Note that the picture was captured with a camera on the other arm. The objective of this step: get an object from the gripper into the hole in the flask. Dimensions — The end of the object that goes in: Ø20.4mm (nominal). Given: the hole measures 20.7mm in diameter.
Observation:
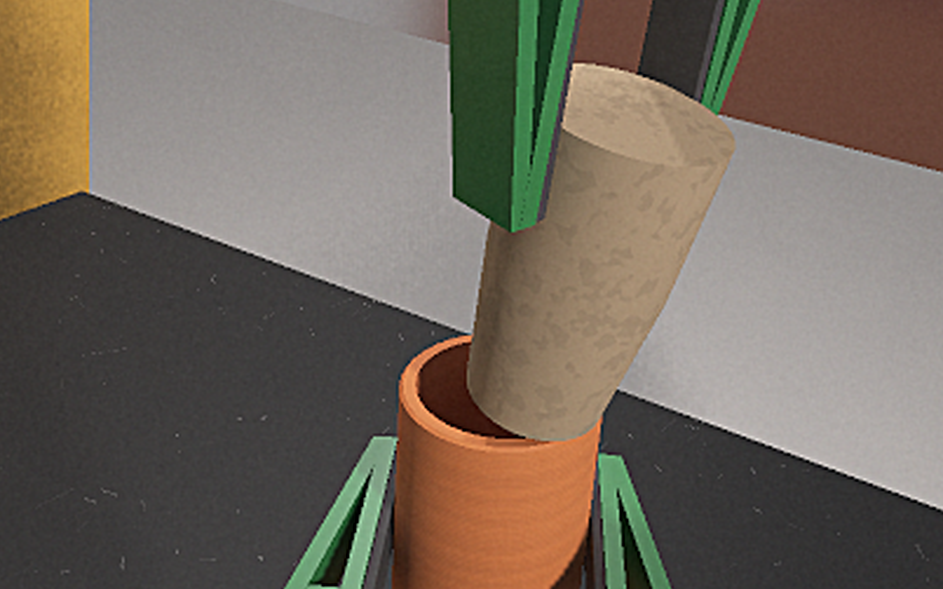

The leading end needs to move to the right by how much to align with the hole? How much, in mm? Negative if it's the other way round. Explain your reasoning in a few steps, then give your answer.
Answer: Leading end at (534, 389), hole at (502, 385)
Gap along the axis ≈ 2.2 mm
Pushed straight in, it lands at (533, 405)
Its miss has a component of 32.4 px to the right
Scale that way ≈ 8.49 px/mm
Offset = 32.4 / 8.49 = 3.8 mm
Answer: -3.8
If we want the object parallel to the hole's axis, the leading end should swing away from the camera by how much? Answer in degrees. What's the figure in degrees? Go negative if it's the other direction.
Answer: -6
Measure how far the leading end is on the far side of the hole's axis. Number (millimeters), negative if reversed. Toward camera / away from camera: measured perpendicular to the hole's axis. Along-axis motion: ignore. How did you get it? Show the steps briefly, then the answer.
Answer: Leading end at (534, 389), hole at (502, 385)
Gap along the axis ≈ 2.2 mm
Pushed straight in, it lands at (533, 405)
Its miss has a component of 17.7 px nearer to the camera
Scale that way ≈ 4.9 px/mm
Offset = 17.7 / 4.9 = 3.6 mm
Answer: -3.6
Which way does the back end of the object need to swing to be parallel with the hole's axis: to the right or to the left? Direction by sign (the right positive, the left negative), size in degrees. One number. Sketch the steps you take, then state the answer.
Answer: Leading end at (534, 389)
30 mm back along its center line: (611, 165)
If it were straight, that would be at (557, 143)
The difference has a component of 54.2 px to the right
At about 9.7 px/mm, that's 54.2 / 9.7 = 5.6 mm
Its back end leans asin(5.6 / 30) = 11° that way, so its leading end points to the left
Answer: -11
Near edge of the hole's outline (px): (496, 438)
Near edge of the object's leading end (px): (530, 438)
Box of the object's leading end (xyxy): [466, 343, 601, 441]
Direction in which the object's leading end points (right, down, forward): [-0.26, 0.86, 0.43]
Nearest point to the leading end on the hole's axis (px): (503, 369)
